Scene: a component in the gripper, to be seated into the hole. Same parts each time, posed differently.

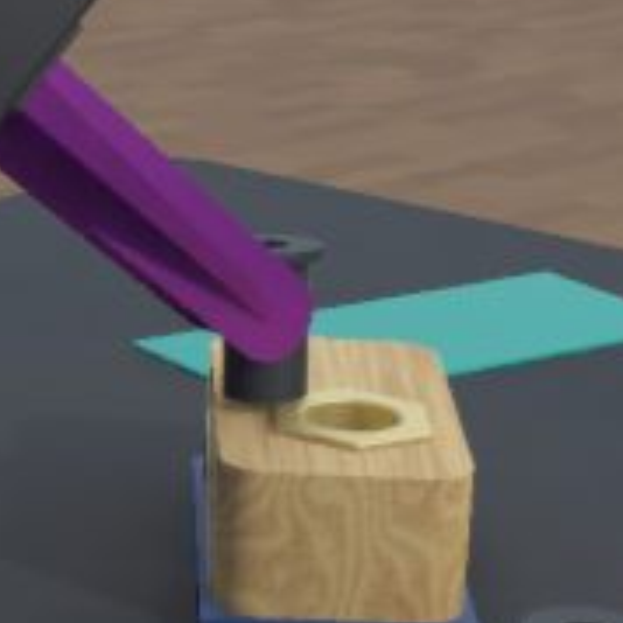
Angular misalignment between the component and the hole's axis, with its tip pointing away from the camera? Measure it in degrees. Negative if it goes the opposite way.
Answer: -5.0
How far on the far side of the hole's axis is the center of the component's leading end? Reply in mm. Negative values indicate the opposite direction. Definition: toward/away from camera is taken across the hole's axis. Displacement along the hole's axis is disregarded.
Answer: 5.7
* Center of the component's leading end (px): (265, 393)
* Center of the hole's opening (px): (351, 414)
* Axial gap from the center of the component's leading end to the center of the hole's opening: 0.9 mm

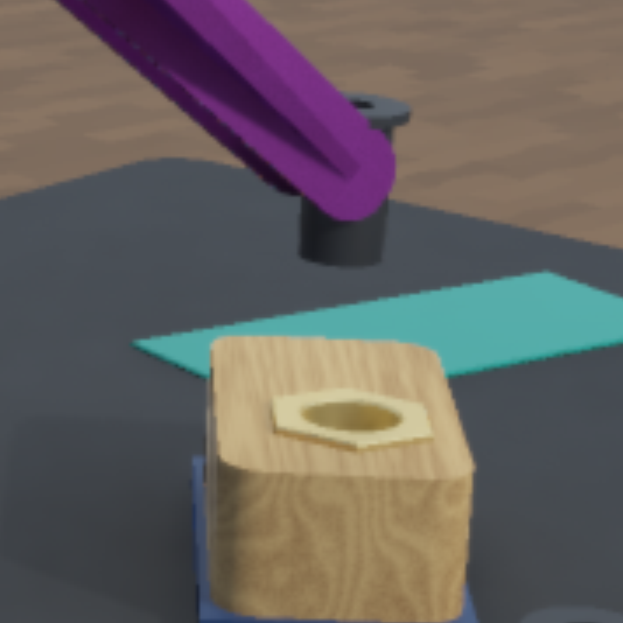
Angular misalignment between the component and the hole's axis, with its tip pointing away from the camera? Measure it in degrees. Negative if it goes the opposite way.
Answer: -0.1
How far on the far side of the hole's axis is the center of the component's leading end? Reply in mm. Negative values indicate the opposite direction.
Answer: -1.5
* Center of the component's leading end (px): (340, 255)
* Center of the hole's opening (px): (351, 414)
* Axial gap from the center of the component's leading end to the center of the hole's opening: 28.6 mm

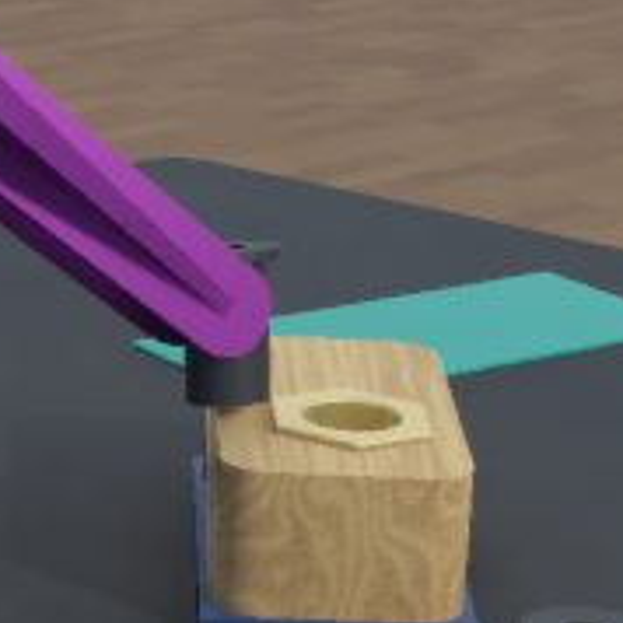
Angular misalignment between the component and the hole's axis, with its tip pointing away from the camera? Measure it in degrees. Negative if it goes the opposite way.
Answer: -8.7
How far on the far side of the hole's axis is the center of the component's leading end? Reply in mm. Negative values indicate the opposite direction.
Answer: -0.9
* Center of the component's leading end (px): (228, 400)
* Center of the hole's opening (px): (351, 414)
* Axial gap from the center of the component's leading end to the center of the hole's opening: 1.5 mm
